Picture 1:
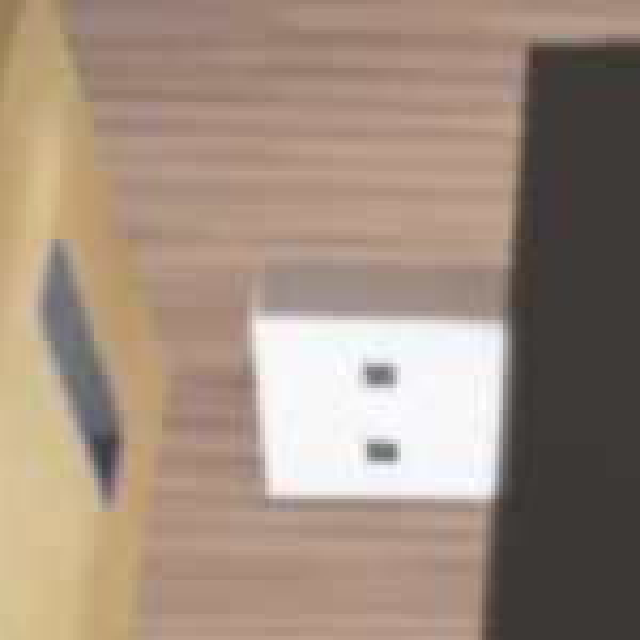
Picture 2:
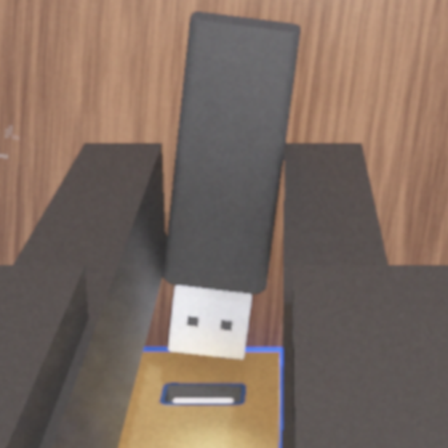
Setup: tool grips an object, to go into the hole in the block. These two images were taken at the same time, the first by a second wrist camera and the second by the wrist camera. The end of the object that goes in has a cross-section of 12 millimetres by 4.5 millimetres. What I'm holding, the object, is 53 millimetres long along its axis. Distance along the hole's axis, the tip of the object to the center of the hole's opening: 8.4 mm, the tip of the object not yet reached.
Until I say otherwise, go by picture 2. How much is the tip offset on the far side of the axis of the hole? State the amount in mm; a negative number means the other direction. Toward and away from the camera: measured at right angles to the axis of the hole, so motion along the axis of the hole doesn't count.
-0.3
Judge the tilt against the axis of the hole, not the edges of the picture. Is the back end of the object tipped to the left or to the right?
right
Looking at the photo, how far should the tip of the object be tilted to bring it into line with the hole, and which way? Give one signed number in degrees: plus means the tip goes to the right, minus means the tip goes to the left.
7°
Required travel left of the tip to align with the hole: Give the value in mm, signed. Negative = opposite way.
0.7
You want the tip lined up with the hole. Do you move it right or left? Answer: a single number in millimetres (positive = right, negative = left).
-0.7
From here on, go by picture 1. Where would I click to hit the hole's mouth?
[83, 377]
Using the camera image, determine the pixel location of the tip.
[262, 379]
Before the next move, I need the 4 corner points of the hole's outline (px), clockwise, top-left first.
[57, 248], [119, 431], [107, 499], [42, 316]
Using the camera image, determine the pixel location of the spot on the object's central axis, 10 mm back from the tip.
[471, 383]
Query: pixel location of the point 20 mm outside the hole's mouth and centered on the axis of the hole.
[501, 350]
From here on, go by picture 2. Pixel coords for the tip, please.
[206, 348]
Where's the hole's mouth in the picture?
[203, 393]
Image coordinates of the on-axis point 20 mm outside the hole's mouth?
[200, 281]
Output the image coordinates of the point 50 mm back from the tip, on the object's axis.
[243, 44]
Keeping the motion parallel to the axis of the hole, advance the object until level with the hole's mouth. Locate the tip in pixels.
[207, 394]
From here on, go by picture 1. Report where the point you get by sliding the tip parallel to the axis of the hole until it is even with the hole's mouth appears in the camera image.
[86, 391]
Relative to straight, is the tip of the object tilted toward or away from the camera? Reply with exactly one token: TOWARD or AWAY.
TOWARD
